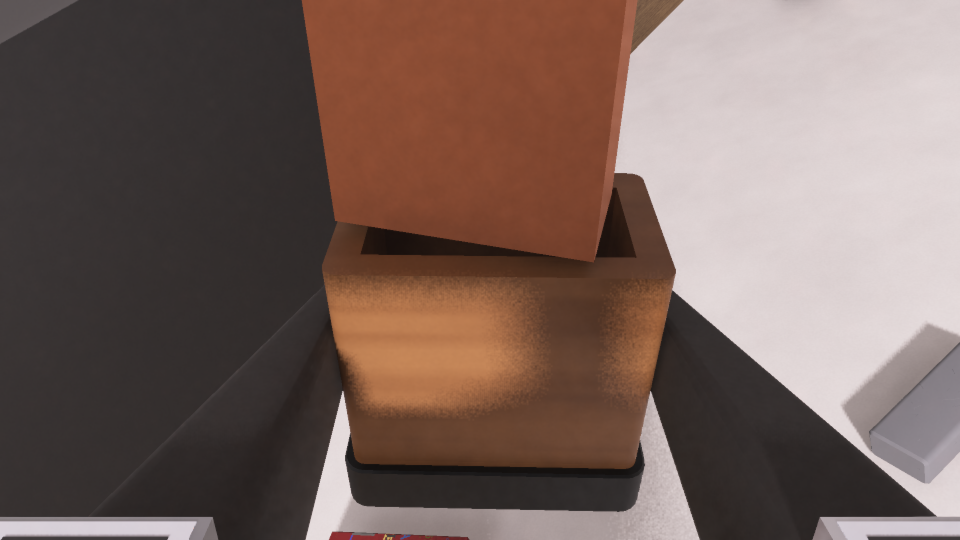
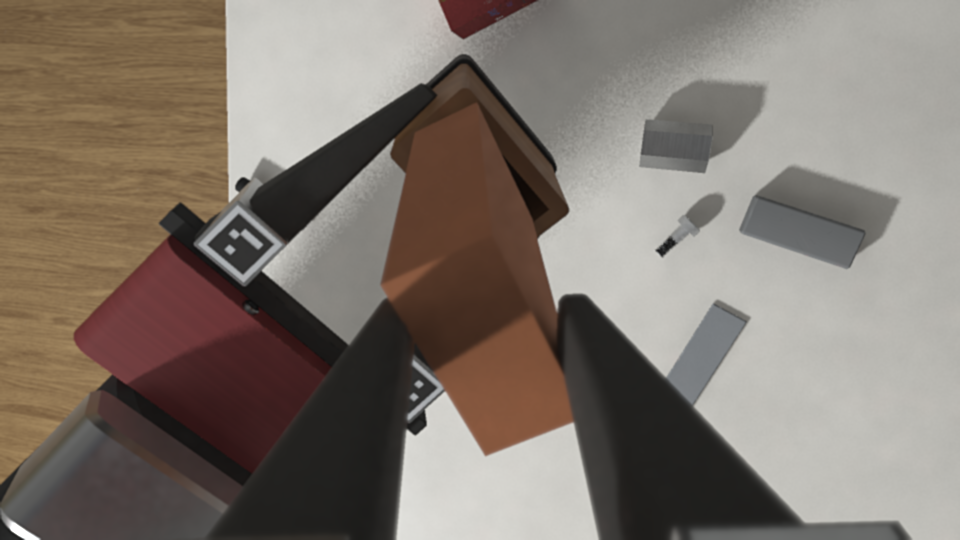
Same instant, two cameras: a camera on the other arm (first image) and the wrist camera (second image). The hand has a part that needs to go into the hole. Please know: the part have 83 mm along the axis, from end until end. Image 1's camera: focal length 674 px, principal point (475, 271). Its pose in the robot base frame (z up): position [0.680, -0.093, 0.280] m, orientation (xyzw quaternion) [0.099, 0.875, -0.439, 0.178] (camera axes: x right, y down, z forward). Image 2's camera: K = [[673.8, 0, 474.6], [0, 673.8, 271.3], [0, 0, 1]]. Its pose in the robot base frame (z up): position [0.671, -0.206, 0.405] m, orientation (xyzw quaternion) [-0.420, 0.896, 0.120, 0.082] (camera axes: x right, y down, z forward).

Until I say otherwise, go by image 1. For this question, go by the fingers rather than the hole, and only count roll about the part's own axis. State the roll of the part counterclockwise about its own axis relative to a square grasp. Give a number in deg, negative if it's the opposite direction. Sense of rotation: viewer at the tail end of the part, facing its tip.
25

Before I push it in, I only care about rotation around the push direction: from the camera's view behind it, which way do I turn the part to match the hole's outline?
Counterclockwise

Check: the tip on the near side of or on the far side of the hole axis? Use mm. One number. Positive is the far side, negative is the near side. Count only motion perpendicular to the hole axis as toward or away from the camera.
0
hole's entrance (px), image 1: (497, 218)
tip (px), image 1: (477, 206)
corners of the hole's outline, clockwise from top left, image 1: (379, 185), (616, 187), (636, 257), (360, 254)
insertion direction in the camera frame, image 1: [0.00, 0.80, 0.60]
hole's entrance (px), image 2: (481, 183)
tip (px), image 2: (475, 177)
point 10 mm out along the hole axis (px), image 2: (483, 195)
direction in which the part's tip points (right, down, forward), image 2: [-0.02, -0.44, 0.90]
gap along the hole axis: 2 mm
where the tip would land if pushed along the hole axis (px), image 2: (475, 174)
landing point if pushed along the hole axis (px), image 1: (477, 217)
